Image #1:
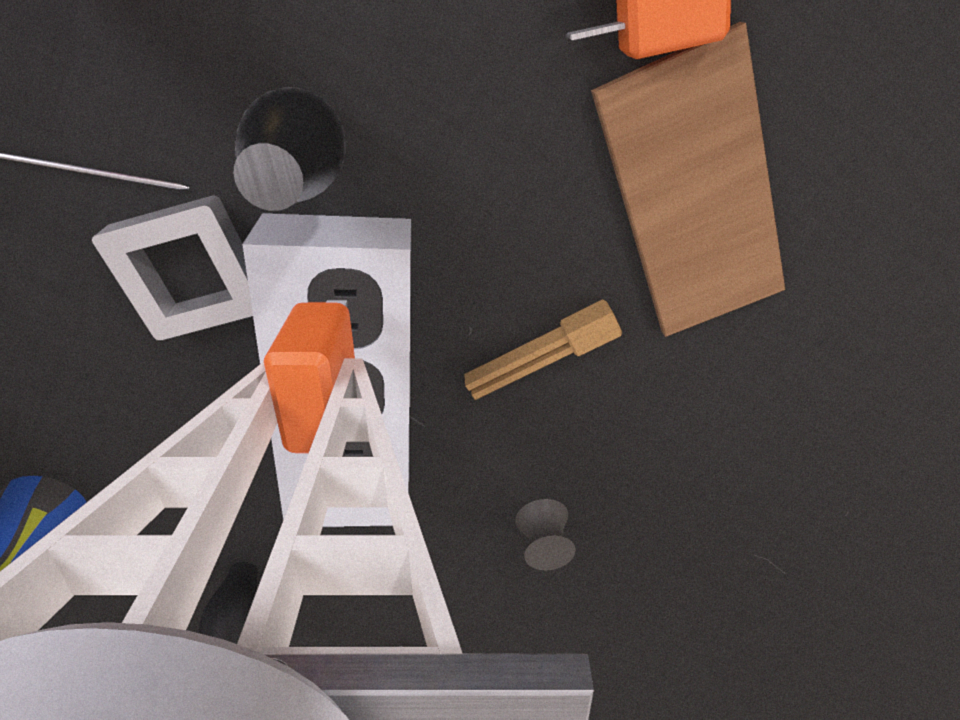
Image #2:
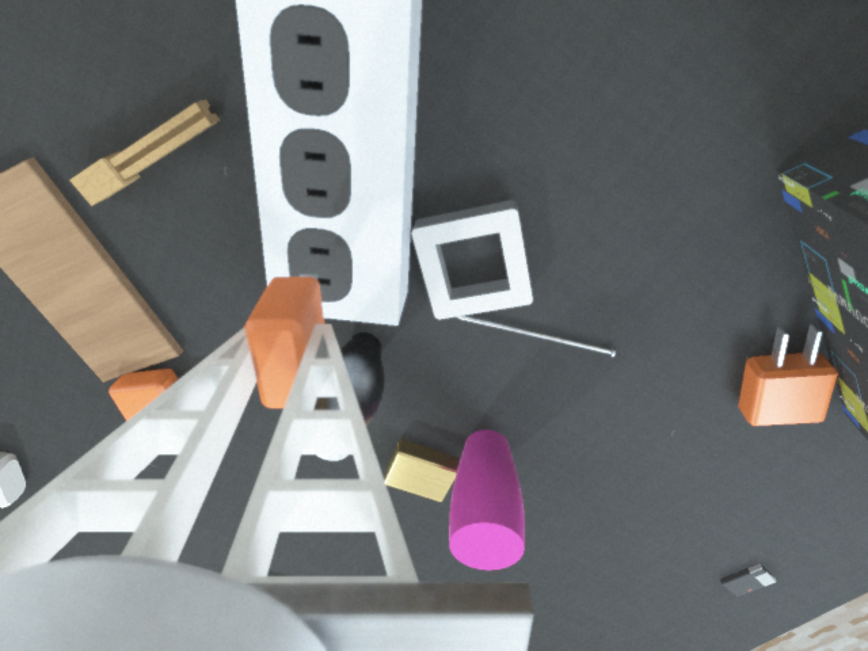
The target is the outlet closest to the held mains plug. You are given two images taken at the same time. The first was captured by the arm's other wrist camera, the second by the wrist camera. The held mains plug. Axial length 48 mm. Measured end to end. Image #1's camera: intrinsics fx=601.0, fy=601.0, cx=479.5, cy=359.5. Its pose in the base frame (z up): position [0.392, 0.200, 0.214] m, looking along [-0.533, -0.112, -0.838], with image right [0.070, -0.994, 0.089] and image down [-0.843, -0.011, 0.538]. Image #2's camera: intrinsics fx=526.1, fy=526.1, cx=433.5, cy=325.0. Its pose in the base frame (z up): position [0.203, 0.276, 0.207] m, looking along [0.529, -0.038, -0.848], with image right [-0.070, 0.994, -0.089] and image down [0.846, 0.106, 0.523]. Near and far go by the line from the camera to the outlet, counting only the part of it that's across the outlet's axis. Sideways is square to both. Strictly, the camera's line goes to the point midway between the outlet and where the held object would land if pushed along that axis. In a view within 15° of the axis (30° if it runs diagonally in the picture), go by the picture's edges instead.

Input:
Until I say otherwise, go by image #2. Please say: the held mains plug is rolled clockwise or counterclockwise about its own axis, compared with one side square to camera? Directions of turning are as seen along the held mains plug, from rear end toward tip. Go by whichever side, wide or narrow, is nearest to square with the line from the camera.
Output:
Counterclockwise
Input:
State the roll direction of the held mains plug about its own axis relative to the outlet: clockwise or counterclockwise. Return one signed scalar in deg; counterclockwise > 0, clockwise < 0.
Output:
4
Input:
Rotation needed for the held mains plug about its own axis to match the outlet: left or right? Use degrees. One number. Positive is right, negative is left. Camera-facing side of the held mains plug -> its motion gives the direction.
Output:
4
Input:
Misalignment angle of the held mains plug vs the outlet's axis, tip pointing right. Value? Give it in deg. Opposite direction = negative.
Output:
-5
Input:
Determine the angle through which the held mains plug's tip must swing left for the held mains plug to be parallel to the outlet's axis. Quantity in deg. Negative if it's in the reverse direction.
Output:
-5
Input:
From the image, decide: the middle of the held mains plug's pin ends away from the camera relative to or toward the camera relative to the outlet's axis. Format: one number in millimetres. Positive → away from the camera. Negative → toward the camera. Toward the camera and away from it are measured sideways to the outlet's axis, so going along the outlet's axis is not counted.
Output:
2.9
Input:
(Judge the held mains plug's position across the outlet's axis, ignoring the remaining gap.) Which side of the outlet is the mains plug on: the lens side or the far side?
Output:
the far side
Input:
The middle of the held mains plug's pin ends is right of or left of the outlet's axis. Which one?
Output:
Right
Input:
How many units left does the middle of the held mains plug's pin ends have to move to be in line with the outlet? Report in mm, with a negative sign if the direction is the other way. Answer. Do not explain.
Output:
2.1
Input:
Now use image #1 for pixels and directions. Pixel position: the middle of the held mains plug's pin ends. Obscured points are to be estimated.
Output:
(340, 320)
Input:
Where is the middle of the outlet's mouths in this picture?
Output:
(345, 310)
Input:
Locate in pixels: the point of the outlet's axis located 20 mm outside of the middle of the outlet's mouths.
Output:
(339, 340)
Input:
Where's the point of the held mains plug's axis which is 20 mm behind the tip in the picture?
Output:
(326, 352)
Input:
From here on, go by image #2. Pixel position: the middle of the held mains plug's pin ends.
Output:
(311, 291)
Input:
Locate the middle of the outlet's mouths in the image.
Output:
(320, 266)
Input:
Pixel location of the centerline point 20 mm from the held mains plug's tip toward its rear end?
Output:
(299, 320)
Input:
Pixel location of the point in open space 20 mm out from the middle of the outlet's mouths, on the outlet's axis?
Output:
(304, 291)
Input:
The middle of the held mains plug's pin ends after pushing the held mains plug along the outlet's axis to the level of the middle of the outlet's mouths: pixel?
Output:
(321, 275)
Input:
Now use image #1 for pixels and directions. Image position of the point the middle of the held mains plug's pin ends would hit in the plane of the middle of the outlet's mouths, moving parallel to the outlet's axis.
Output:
(344, 300)
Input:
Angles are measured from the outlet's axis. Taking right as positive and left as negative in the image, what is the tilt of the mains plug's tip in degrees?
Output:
5°
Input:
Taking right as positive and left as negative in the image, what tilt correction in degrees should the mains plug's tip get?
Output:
-5°
